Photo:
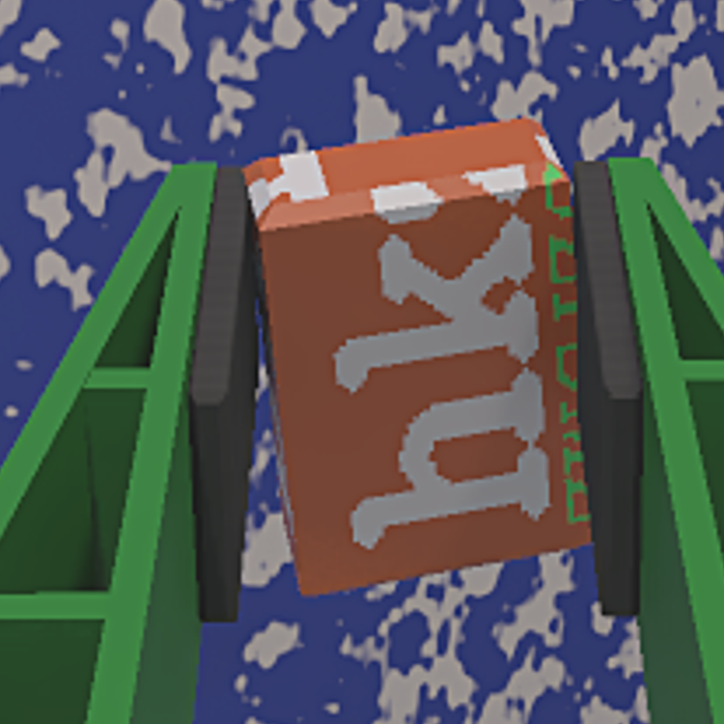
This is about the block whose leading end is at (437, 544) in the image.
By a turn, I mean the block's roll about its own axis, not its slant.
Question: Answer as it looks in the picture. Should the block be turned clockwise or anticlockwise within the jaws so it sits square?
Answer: clockwise
